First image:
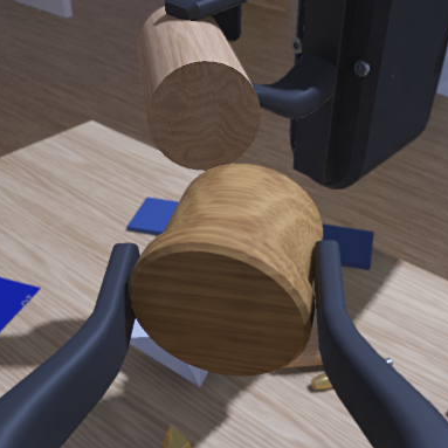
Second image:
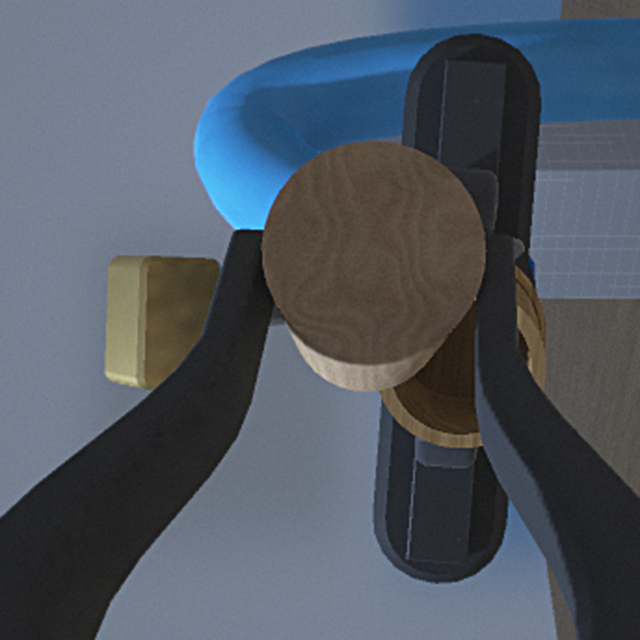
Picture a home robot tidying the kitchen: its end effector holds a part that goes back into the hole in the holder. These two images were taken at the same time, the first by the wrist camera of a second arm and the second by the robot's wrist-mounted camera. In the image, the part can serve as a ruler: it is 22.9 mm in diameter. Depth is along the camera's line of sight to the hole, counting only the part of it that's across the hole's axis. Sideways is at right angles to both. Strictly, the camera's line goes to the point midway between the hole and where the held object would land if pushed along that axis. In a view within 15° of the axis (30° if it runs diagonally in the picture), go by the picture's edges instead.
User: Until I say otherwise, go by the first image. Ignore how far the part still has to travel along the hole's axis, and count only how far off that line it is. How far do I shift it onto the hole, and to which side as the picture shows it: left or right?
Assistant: 17.0 mm to the right
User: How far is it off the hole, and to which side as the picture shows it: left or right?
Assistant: 17.0 mm to the left
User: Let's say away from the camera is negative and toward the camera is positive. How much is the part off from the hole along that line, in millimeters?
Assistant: +8.5 mm
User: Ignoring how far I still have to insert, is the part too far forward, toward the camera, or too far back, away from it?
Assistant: It's too far forward.
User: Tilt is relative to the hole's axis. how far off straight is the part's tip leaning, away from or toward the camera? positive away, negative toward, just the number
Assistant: -16°
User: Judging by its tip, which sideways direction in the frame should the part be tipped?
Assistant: Left
